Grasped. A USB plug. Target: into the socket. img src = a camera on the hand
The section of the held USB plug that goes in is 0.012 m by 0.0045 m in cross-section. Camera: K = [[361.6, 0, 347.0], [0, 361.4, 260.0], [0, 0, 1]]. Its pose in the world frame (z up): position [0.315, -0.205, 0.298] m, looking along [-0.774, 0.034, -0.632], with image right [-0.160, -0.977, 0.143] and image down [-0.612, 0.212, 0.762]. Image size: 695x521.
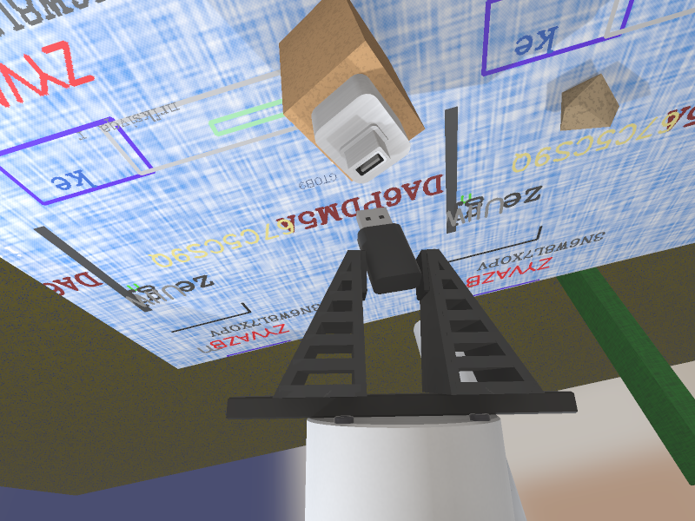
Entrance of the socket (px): (369, 164)
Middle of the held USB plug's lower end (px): (370, 212)
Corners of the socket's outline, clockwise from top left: (354, 169), (378, 152), (384, 160), (361, 176)
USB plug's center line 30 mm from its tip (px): (392, 268)
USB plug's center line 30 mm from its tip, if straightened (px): (387, 271)
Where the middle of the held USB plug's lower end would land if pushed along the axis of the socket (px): (359, 172)
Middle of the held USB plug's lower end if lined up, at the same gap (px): (382, 205)
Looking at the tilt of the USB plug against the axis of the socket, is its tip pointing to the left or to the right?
Left
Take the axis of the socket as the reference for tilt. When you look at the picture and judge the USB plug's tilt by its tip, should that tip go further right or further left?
The tip should go further right.
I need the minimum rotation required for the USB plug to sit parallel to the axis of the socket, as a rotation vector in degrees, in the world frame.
[-4, -2, 0]
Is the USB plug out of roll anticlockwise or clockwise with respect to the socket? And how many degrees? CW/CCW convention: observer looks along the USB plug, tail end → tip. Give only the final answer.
Clockwise, 38.4 degrees
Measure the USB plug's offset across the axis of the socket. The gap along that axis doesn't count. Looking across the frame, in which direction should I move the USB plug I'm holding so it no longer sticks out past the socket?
To the right.
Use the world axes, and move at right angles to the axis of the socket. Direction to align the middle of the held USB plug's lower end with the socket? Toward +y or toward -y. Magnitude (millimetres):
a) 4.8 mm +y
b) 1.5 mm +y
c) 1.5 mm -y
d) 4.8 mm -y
d
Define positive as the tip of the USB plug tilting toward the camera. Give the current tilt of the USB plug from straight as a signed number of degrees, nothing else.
-1.6
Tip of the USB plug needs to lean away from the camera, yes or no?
No
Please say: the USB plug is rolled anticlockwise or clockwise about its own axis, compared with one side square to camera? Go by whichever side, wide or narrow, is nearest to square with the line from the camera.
Clockwise
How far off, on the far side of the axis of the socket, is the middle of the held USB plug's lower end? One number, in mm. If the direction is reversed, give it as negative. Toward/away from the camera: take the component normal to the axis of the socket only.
+2.1
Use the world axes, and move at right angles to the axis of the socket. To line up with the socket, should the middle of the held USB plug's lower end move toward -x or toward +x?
+x
